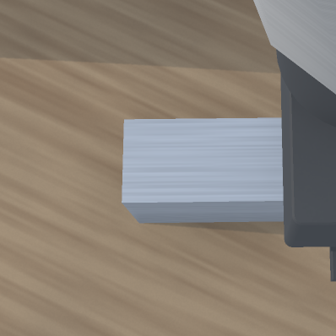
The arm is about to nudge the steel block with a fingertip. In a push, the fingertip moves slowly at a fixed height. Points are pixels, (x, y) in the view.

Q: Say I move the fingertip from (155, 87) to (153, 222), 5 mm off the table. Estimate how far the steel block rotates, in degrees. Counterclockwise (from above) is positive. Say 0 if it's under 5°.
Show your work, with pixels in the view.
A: In the view, it goes mostly down.
The center of mass is at (211, 173). Projected to the push's height, it's at (213, 183).
The push's line passes left of the center of mass.
Pushing down, left of the center of mass, turns it counterclockwise.
Answer: 63
